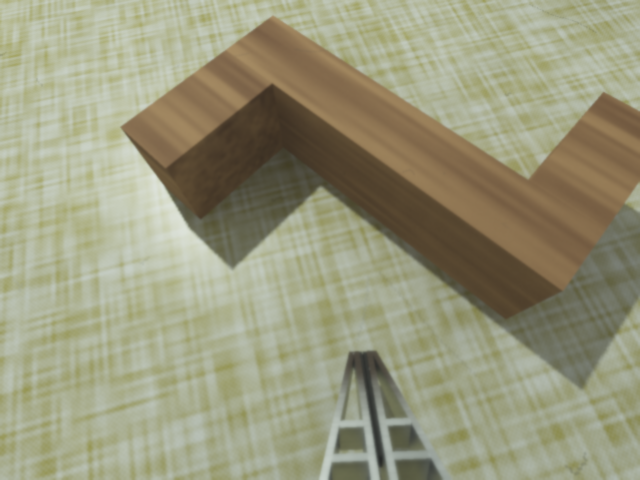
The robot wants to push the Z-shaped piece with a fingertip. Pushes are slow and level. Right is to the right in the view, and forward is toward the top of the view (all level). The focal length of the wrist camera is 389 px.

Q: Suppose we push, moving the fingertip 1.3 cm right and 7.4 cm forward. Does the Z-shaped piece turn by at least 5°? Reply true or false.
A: true

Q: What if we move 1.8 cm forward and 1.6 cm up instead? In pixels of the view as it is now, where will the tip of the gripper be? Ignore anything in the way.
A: (364, 275)

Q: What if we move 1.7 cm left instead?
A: (302, 356)

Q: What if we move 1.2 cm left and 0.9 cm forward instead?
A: (320, 324)

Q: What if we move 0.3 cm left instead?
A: (350, 356)
